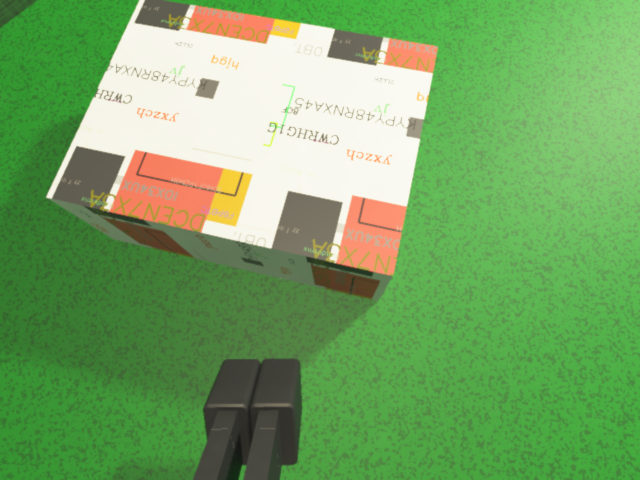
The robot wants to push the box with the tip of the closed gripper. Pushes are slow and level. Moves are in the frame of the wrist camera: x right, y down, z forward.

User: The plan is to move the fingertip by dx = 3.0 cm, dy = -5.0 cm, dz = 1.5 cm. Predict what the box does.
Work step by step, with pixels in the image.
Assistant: The push goes from (263, 385) to (360, 215).
In the image, it goes mostly up.
The center of mass is at (261, 151). Projected to the push's height, it's at (259, 142).
The push's line passes right of the center of mass.
Pushing up, right of the center of mass, turns it counterclockwise.
Answer: It slides, and turns counterclockwise by about 20° (seen from above).
